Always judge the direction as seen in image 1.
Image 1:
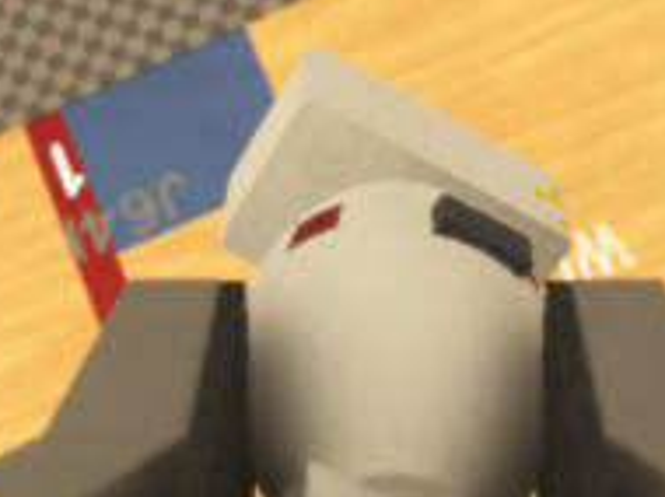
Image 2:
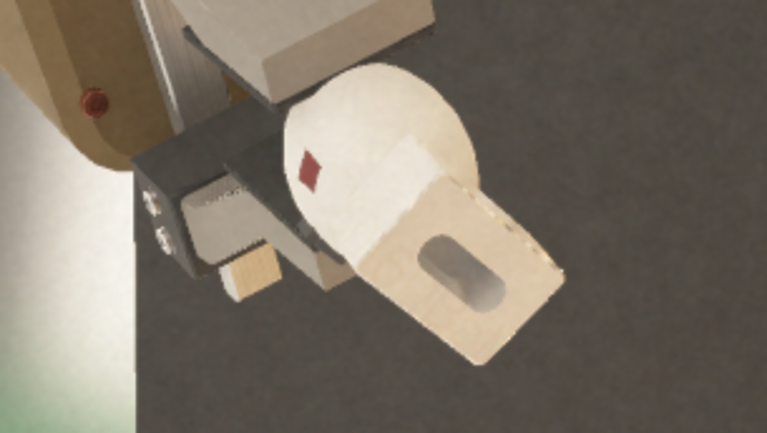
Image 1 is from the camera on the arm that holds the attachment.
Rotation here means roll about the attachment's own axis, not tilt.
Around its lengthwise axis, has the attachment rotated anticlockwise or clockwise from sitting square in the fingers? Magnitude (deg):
30.7° clockwise
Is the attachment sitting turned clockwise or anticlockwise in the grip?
Clockwise
